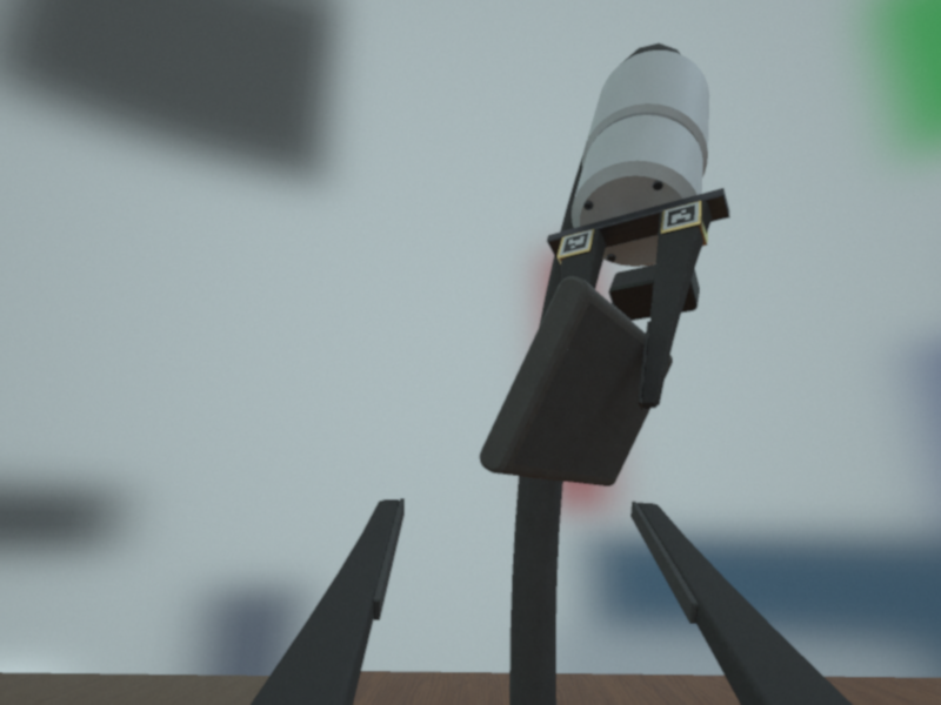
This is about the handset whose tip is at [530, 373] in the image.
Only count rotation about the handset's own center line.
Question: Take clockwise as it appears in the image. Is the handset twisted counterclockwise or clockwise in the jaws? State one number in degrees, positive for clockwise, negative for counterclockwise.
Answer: 30
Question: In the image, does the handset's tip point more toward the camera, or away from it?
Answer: toward
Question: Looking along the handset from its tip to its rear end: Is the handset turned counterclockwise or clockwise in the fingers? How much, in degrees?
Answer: clockwise, 30°
